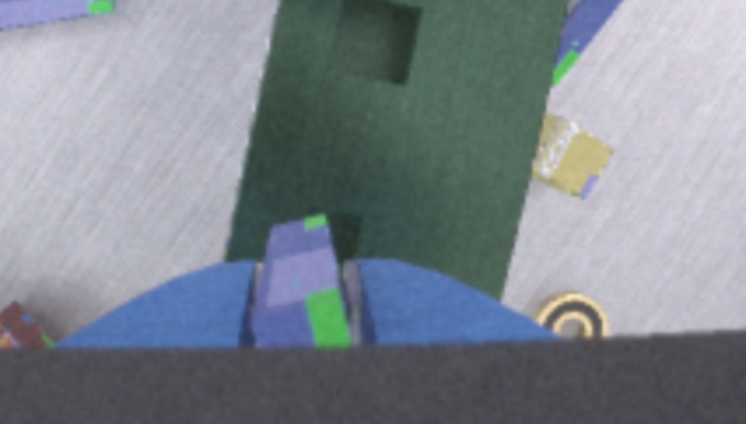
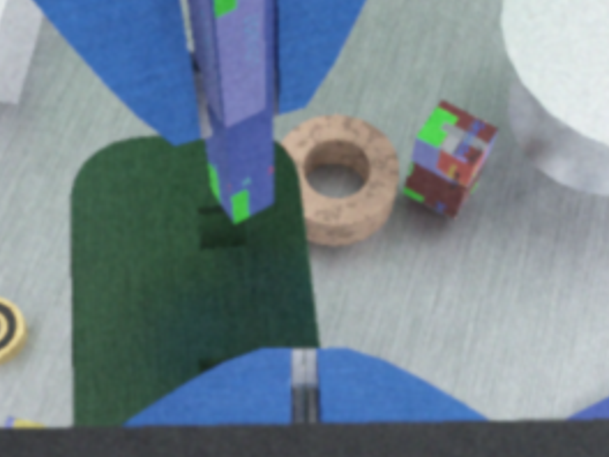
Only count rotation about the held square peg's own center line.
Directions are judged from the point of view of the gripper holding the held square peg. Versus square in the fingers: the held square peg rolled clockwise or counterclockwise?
counterclockwise
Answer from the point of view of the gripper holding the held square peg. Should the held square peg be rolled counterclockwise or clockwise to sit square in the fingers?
clockwise
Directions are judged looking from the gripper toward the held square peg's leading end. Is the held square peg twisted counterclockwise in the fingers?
yes
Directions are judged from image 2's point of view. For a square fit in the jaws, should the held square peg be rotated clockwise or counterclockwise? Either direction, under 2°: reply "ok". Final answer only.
clockwise
